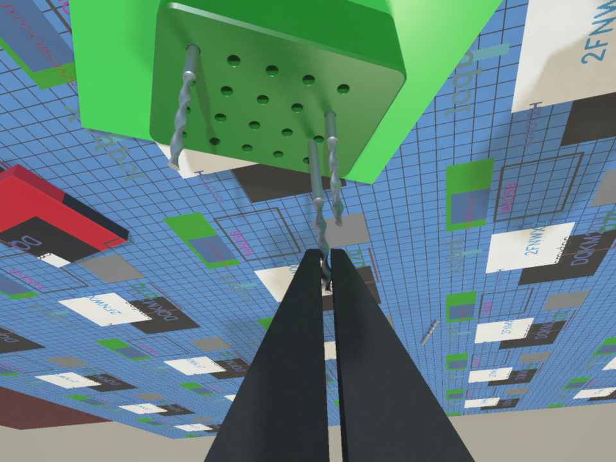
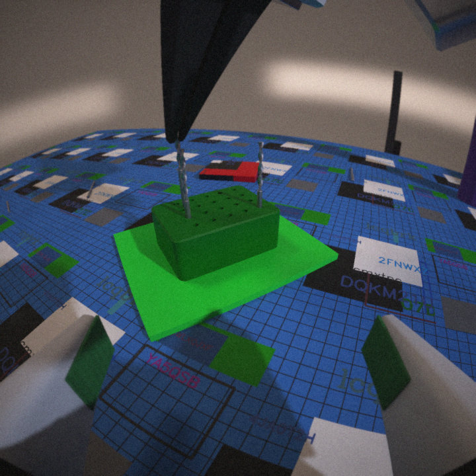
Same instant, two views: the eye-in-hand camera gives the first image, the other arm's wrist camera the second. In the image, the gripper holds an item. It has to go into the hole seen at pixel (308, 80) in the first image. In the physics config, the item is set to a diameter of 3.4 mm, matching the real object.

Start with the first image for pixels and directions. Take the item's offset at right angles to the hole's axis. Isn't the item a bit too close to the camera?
No

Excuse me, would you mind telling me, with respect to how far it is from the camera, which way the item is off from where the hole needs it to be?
Too far from the camera

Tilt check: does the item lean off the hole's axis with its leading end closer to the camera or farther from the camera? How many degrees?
farther, 1.0 degrees

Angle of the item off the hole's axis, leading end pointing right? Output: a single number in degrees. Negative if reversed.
-2.4

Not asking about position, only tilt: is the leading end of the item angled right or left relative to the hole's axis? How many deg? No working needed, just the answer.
left, 2.4 degrees
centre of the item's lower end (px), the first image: (312, 142)
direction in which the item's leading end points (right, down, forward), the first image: [-0.07, -0.82, 0.56]
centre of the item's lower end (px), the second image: (185, 206)
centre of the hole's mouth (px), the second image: (212, 219)
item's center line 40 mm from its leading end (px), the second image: (177, 147)
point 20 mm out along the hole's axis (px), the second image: (210, 188)
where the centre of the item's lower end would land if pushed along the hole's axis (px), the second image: (185, 209)
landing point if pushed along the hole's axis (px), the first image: (311, 138)

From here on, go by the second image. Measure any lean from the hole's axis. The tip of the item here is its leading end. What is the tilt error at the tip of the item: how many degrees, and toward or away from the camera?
2.4° away from the camera

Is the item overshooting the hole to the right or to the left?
left

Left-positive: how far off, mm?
16.5 mm
